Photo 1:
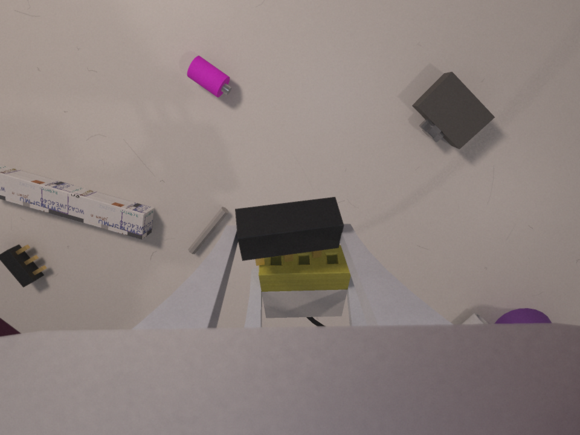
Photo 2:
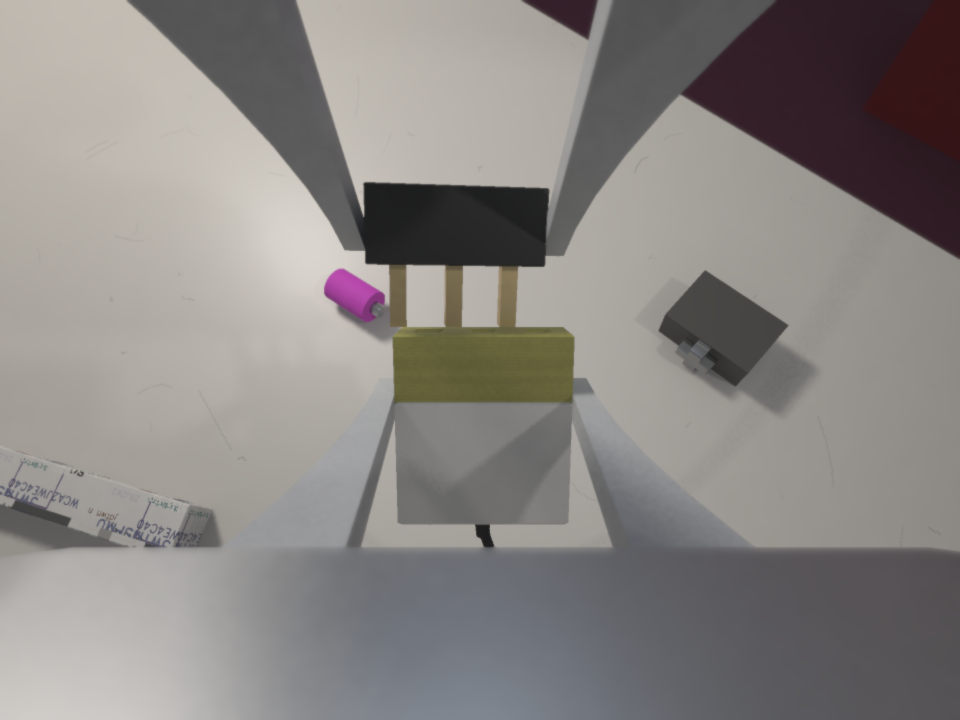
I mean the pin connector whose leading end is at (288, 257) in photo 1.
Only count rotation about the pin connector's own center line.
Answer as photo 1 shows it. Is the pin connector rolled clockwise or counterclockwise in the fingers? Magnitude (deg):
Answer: Counterclockwise, 7.9°
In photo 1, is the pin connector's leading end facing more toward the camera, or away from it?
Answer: Away
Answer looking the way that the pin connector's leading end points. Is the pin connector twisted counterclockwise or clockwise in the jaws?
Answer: Counterclockwise
